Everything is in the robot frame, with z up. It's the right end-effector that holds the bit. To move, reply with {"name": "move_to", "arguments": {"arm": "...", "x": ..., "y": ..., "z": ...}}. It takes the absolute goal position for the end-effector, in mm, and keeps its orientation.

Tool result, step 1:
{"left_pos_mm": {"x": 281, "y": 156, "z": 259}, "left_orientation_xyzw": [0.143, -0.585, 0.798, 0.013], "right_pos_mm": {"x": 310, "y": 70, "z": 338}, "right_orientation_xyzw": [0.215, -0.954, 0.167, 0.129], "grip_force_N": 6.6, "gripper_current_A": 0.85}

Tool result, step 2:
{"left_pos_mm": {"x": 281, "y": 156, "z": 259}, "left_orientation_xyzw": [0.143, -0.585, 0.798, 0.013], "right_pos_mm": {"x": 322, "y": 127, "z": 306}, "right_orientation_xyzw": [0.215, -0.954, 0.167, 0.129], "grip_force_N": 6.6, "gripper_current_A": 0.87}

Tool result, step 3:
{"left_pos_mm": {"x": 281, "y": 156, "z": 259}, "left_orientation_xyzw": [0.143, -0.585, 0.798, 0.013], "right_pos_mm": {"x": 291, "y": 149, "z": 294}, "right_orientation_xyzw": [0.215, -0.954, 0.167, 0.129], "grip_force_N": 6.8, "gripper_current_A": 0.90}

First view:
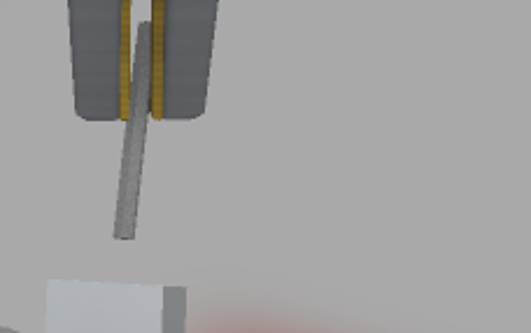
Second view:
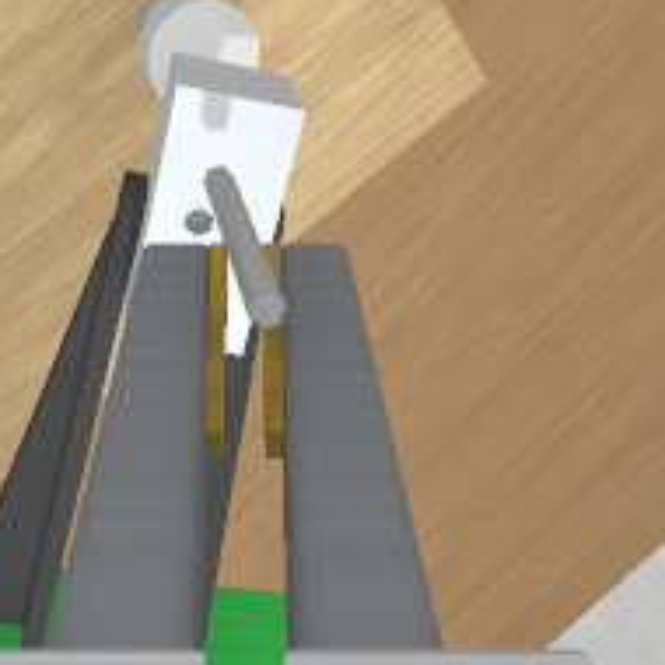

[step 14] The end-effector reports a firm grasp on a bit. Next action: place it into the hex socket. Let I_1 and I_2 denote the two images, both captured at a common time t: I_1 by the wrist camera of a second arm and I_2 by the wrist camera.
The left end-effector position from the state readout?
{"x": 281, "y": 156, "z": 259}
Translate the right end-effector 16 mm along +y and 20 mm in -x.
{"name": "move_to", "arguments": {"arm": "right", "x": 271, "y": 165, "z": 294}}
